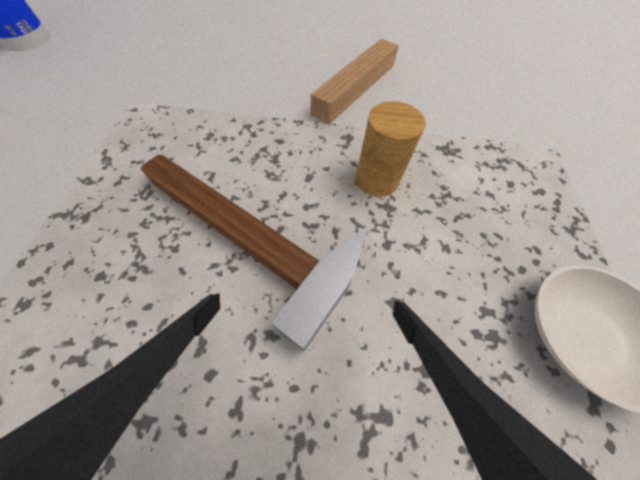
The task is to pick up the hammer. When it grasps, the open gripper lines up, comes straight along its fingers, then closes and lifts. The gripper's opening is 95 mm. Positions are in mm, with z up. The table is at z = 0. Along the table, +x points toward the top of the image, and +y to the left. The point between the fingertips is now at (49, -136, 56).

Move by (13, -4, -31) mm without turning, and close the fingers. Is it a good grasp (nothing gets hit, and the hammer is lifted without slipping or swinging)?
No

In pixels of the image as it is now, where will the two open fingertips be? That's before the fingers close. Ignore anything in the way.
(243, 294) and (383, 299)

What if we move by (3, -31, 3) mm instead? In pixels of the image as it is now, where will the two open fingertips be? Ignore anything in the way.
(277, 294) and (450, 301)

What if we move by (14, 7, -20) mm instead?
(223, 287) and (371, 293)

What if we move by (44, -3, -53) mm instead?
(253, 264) and (371, 269)

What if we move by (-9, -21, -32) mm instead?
(266, 328) and (413, 334)

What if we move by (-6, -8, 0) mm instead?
(232, 311) and (408, 318)
